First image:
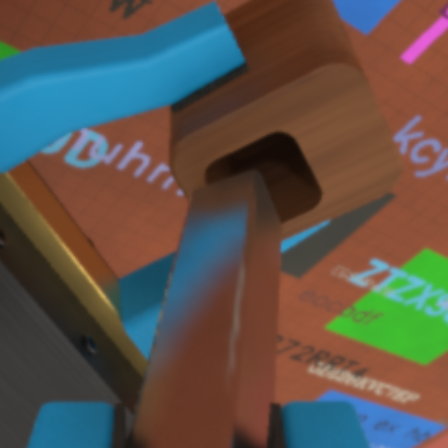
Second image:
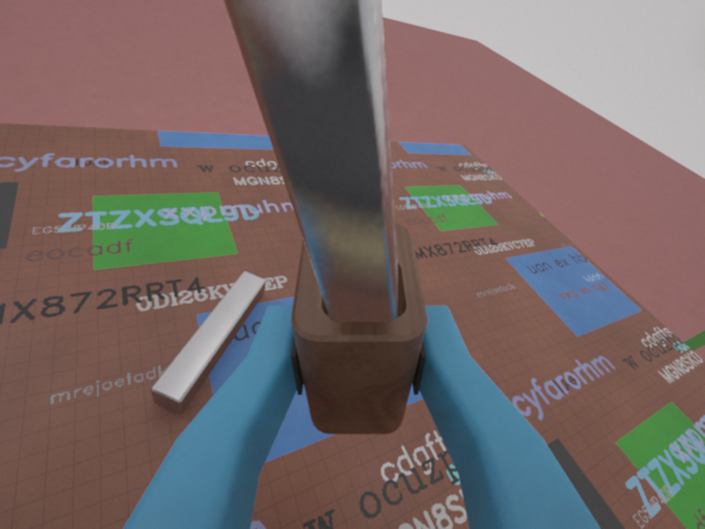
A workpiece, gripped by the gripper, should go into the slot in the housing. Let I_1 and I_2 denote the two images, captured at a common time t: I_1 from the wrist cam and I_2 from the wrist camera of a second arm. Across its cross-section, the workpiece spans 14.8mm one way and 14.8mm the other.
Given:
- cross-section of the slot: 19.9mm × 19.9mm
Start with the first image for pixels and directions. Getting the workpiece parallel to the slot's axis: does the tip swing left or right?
left
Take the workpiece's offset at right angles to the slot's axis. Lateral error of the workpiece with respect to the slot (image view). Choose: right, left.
Left
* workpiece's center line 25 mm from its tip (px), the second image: (349, 209)
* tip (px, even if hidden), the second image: (364, 295)
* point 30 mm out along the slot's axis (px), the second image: (366, 178)
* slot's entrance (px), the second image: (363, 286)
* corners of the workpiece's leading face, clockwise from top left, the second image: (338, 272), (395, 271), (394, 321), (331, 320)
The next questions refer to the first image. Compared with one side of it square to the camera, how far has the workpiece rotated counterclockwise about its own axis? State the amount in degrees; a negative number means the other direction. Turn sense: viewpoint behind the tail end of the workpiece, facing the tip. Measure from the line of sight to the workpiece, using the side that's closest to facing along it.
29.0
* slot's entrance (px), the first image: (263, 186)
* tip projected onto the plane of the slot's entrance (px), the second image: (364, 306)
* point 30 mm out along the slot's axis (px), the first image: (277, 274)
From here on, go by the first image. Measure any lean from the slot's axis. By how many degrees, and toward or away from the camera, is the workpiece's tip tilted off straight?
5.9 degrees, away from the camera.
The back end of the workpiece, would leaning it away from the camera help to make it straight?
Yes
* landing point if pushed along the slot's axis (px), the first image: (235, 199)
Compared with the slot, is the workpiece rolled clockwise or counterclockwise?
clockwise
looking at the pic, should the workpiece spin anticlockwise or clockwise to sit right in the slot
anticlockwise
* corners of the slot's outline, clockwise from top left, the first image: (196, 169), (288, 124), (328, 202), (241, 242)
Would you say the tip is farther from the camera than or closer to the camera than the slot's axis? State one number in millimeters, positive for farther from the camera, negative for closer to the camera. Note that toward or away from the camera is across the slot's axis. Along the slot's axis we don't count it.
2.3
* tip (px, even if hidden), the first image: (236, 210)
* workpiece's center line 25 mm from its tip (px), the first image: (227, 274)
